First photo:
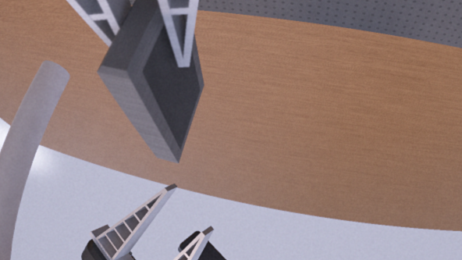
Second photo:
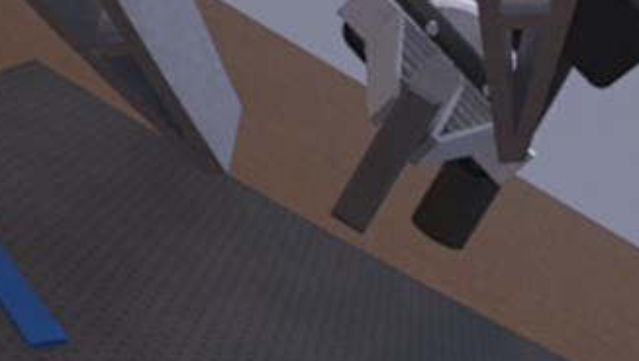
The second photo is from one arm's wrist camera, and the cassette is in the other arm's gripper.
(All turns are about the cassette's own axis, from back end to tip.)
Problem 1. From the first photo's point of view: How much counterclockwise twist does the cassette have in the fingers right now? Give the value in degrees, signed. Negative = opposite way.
-15
